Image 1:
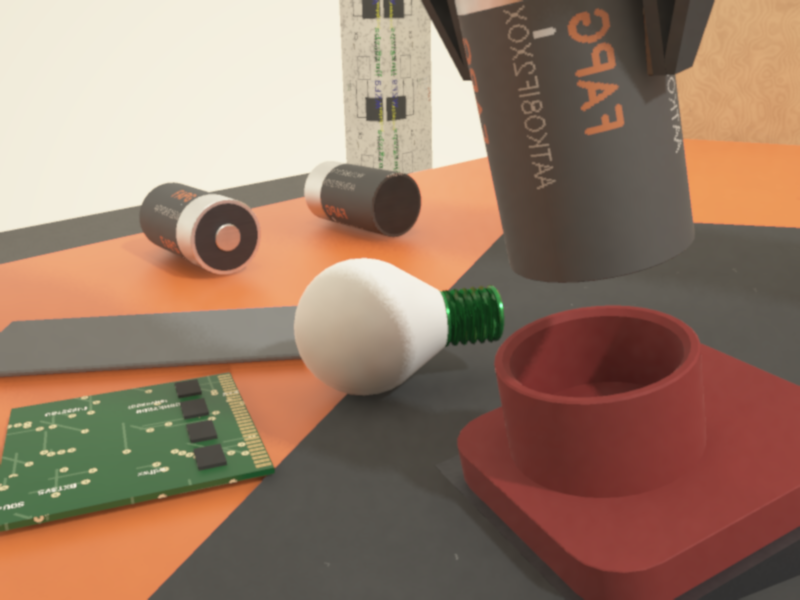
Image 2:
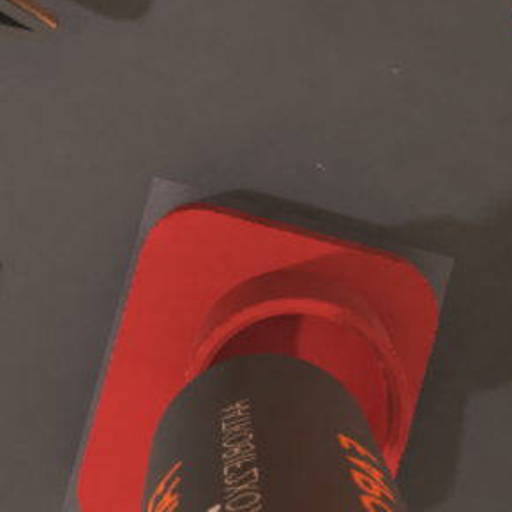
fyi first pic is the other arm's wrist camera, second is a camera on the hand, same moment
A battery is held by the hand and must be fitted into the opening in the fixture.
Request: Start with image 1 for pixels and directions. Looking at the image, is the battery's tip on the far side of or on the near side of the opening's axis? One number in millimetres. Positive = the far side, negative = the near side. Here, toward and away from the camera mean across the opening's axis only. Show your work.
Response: Image 1: tip at (599, 248), opening at (593, 348)
Image 2: tip at (262, 464), opening at (295, 413)
Let g be the gap along the axis, d the offset away from image 1's camera, and s the offset to the right in image 1
s ≈ 3.3 mm
In image 1 it looks 17.9 mm out along the axis: 0.88 g + 0.47 d - 0.01 s = 17.9
In image 2 it looks 6.4 mm out along the axis: 0.38 g + 0.77 d + 0.51 s = 6.4
Solving: g = 23.2 mm, d = -5.3 mm
Final answer: -5.3
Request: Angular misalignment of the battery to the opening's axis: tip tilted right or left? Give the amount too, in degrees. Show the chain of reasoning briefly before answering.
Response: Tip at (599, 248)
30 mm back along its center line: (572, 84)
If it were straight, that would be at (580, 83)
The difference has a component of 8.3 px left
At about 6.11 px/mm, that's 8.3 / 6.11 = 1.4 mm
Its tail end leans asin(1.4 / 30) = 3° that way, so its tip points right
Final answer: 3° right
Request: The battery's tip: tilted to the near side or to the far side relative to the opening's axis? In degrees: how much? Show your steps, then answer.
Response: If it were straight, the battery would be seen about 69° from end-on
It's seen about 71° from end-on
Its tail end leans 71 - 69 = 2° to the far side, so its tip points to the near side
Final answer: 2° to the near side
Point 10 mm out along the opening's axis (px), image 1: (588, 303)
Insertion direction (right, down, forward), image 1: [0.20, 0.90, 0.38]
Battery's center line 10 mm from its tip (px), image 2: (267, 498)
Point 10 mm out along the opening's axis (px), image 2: (298, 438)
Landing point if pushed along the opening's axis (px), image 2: (261, 402)
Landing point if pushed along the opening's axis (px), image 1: (612, 359)
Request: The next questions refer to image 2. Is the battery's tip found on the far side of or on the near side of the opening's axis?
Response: Near side
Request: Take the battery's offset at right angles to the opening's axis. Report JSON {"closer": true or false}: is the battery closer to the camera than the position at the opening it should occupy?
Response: {"closer": true}
